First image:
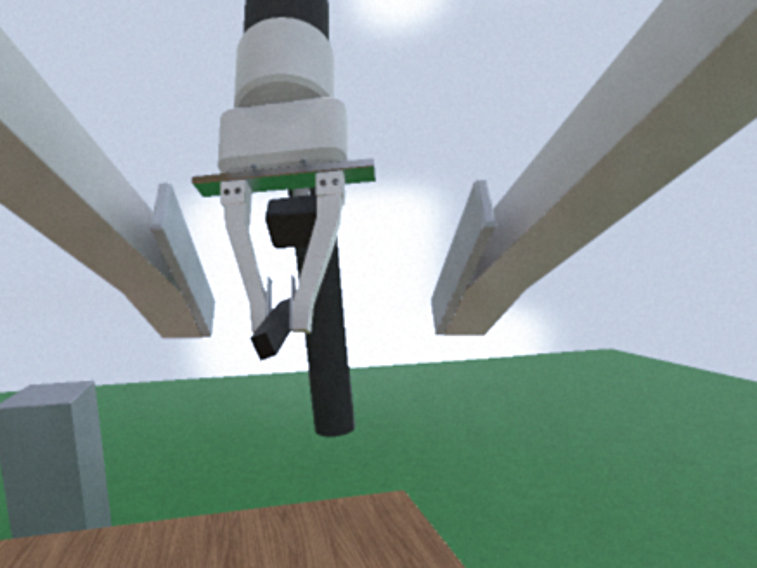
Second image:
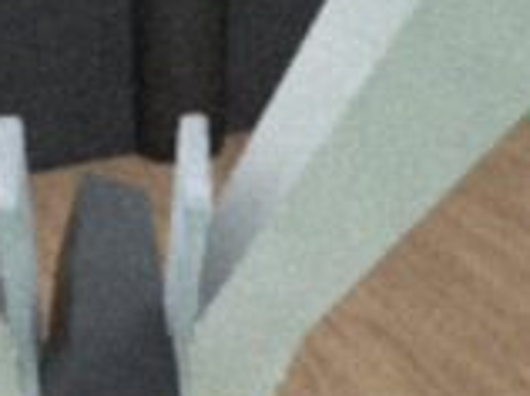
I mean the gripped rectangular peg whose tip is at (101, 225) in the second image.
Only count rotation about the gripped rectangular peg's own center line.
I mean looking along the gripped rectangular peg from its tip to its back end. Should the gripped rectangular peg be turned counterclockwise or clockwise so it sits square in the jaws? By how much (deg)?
clockwise, 17°
